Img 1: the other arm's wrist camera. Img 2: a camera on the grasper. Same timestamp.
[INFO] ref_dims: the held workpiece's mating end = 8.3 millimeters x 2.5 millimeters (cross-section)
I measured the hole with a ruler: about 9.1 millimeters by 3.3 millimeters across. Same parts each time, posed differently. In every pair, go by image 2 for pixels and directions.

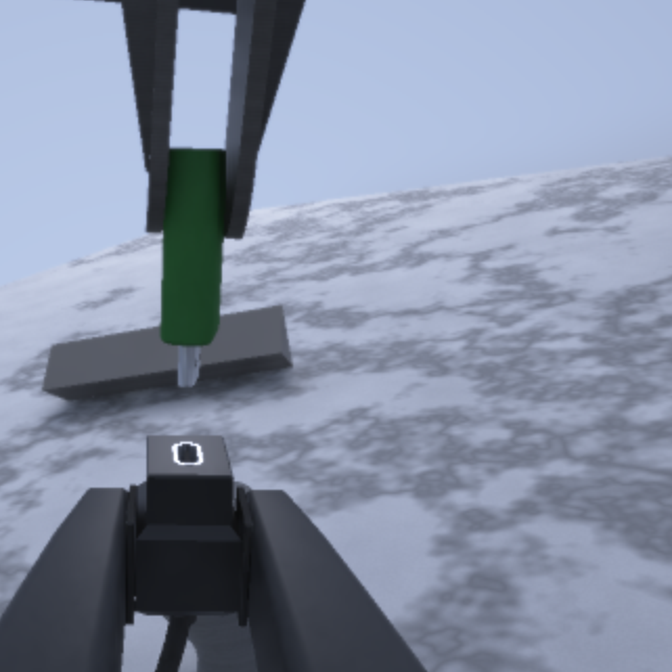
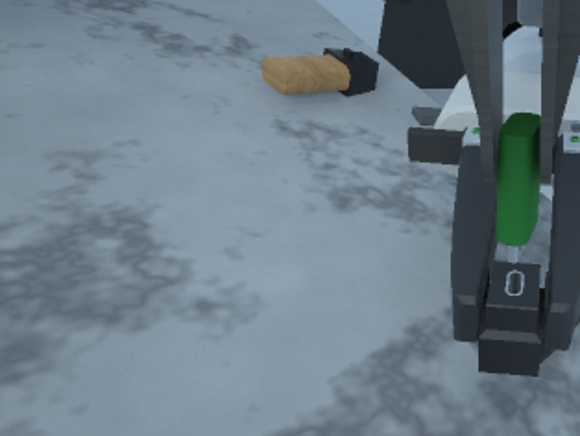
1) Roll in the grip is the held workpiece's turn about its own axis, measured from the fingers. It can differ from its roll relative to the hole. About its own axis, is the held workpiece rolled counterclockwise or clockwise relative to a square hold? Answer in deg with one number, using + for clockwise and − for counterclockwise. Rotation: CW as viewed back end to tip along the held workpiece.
10.6
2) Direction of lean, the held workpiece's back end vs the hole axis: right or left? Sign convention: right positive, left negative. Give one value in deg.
-0.6
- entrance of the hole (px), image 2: [514, 283]
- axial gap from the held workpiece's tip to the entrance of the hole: 11.1 mm

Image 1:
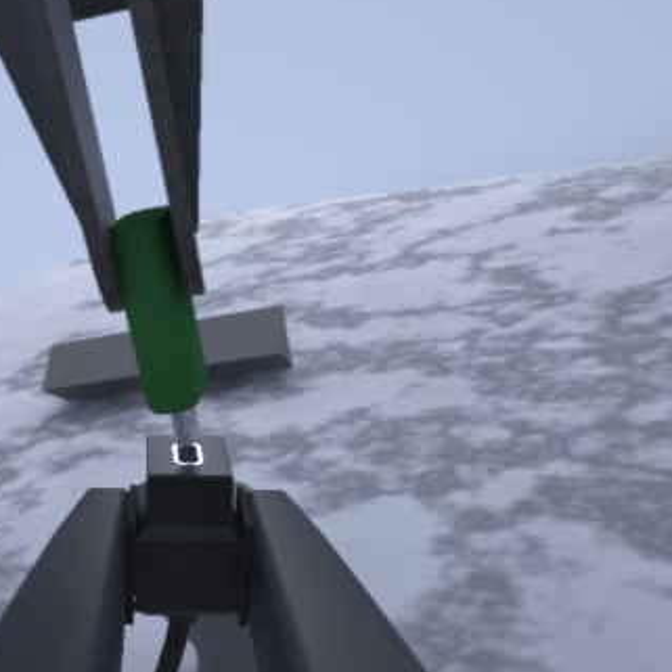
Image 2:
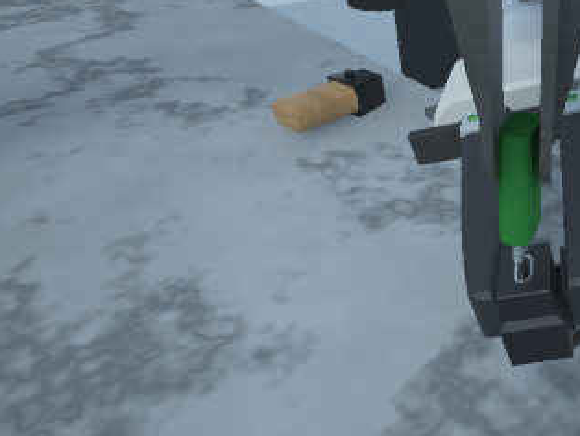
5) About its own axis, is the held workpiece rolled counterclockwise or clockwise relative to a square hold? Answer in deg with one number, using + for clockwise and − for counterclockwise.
10.6
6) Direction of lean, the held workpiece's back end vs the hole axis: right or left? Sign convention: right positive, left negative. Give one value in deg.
13.5
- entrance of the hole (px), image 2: [523, 268]
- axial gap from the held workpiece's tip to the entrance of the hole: 3.2 mm
